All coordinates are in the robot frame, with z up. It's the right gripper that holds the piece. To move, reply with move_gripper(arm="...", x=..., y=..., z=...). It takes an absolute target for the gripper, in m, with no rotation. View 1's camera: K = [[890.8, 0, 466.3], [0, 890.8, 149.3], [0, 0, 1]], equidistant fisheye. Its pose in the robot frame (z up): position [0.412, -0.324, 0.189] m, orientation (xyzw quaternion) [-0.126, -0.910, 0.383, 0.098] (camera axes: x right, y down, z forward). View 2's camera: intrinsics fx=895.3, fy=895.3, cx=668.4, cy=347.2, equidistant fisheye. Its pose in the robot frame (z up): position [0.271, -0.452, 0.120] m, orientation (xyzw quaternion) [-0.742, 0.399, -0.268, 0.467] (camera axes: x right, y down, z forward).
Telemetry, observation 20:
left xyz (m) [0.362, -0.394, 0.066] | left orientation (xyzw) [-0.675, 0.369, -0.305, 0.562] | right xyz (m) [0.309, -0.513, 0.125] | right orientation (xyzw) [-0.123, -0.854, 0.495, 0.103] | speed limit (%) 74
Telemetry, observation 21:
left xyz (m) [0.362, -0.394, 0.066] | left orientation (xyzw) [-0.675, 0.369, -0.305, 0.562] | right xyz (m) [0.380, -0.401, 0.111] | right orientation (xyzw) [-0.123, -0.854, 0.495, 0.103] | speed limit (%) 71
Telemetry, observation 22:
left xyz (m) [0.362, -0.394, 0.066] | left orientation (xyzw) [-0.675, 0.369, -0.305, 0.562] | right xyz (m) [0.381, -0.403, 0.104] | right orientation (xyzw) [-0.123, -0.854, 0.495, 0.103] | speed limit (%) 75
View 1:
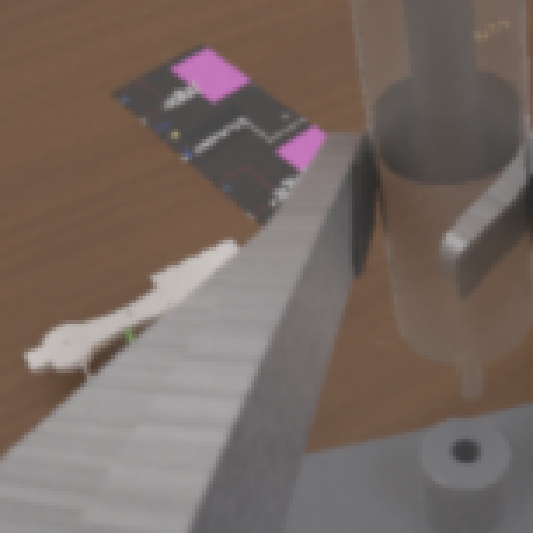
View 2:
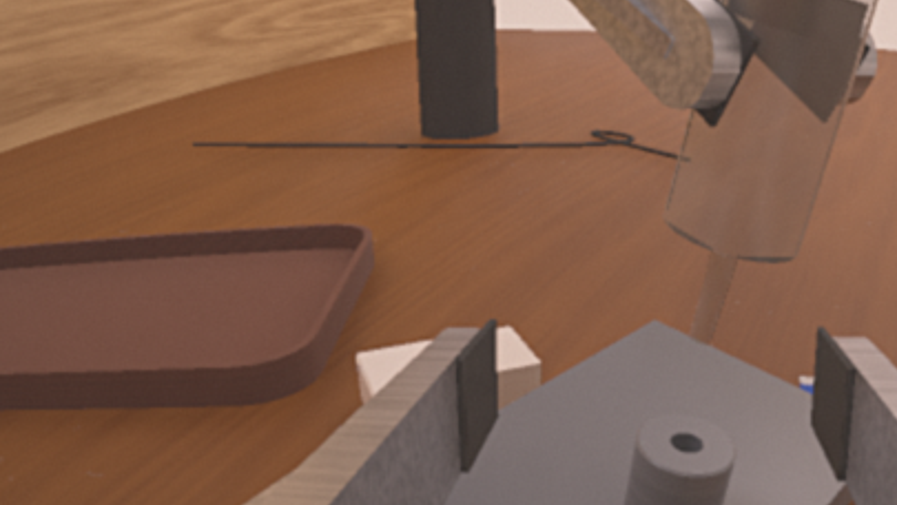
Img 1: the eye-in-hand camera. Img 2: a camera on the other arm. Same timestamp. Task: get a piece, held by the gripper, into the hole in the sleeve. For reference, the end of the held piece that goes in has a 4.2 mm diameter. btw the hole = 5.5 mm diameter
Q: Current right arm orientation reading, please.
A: [-0.123, -0.854, 0.495, 0.103]

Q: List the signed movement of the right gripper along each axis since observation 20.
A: [0.072, 0.110, -0.021]

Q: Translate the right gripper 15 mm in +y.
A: move_gripper(arm="right", x=0.381, y=-0.388, z=0.104)

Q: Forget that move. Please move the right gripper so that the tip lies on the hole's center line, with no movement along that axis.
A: move_gripper(arm="right", x=0.381, y=-0.405, z=0.104)
